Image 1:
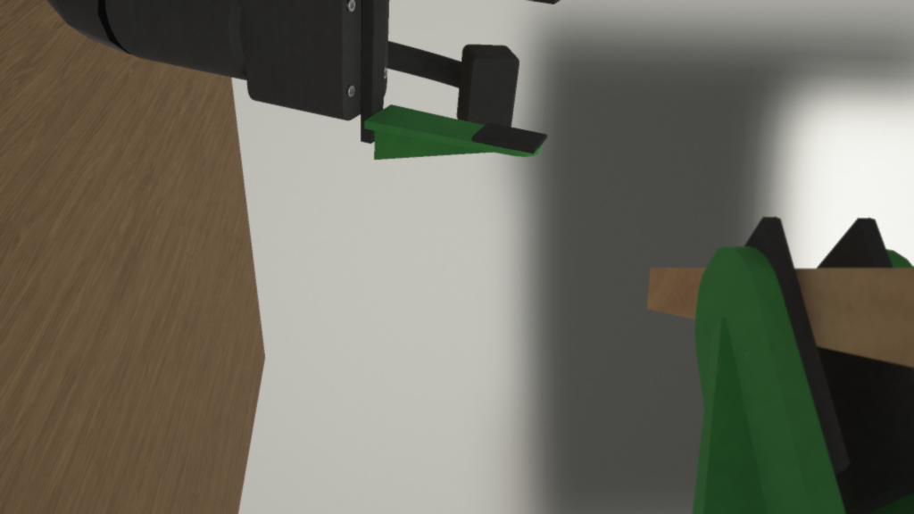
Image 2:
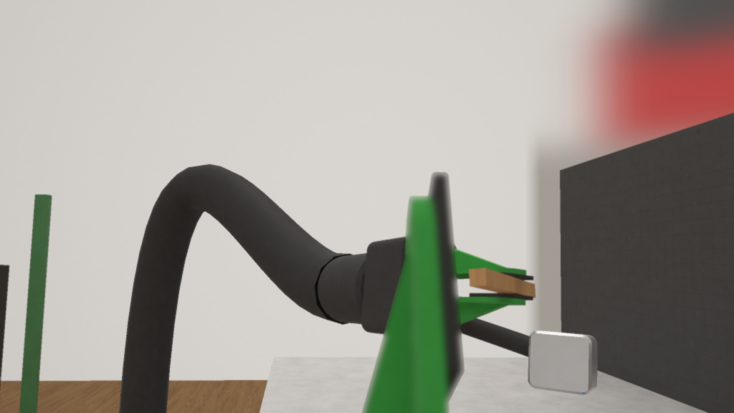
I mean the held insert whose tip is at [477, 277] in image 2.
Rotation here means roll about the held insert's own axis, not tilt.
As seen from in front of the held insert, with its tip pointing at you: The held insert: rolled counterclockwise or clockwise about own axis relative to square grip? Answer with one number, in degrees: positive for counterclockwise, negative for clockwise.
+5

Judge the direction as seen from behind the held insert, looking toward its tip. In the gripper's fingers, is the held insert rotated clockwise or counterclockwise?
clockwise

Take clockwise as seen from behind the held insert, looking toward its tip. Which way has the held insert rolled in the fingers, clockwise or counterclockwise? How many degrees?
clockwise, 5°

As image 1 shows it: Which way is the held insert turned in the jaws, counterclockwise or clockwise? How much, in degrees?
clockwise, 5°

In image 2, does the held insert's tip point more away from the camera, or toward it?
toward
